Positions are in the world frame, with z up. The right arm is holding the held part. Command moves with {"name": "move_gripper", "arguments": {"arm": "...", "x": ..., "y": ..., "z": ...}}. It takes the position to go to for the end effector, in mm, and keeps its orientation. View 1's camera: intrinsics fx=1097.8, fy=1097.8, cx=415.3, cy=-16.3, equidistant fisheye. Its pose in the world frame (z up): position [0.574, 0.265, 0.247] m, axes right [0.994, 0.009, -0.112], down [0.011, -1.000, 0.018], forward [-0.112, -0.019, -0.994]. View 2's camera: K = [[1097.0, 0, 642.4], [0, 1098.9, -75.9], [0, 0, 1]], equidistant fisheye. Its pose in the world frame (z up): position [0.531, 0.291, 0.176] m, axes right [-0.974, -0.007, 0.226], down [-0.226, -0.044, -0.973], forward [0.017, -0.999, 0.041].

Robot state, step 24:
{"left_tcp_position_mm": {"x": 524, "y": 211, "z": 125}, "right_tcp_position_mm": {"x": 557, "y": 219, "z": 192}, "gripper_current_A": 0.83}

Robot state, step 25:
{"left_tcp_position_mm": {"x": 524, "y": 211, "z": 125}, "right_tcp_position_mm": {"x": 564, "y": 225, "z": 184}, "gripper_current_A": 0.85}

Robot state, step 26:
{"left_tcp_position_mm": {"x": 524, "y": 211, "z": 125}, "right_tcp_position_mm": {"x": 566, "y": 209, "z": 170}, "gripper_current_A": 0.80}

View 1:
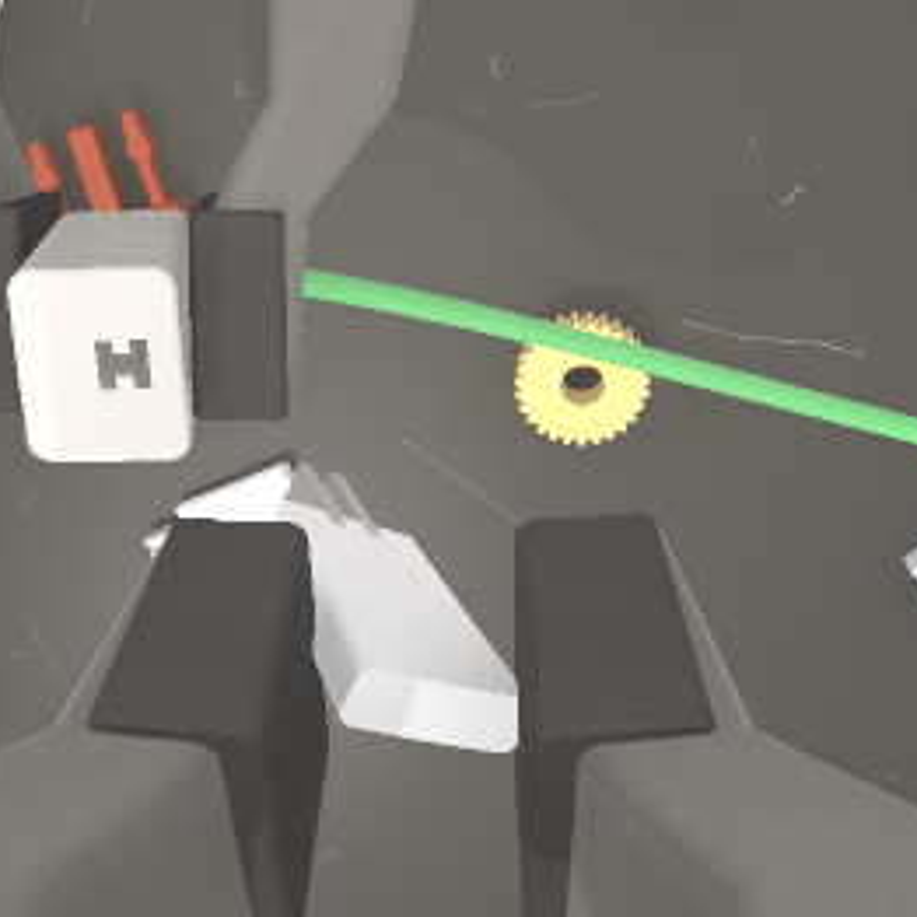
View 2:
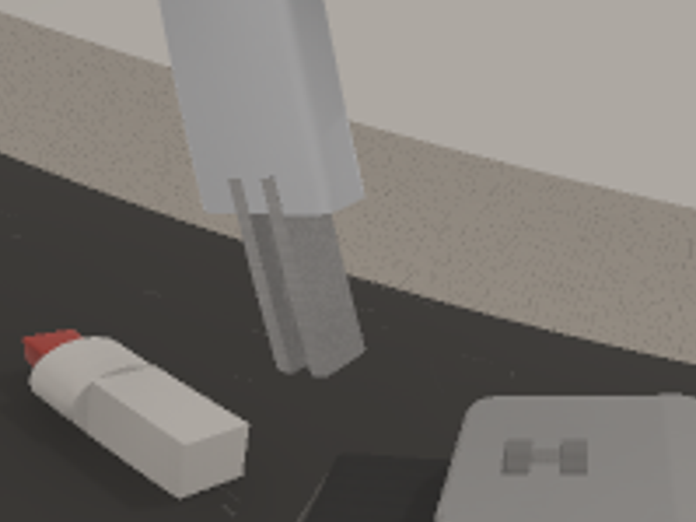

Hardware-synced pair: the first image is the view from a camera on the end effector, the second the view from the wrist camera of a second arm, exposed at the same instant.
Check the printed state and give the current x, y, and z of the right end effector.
{"x": 566, "y": 209, "z": 170}

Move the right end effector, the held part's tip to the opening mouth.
{"name": "move_gripper", "arguments": {"arm": "right", "x": 546, "y": 224, "z": 174}}

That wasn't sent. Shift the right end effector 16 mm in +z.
{"name": "move_gripper", "arguments": {"arm": "right", "x": 566, "y": 209, "z": 186}}
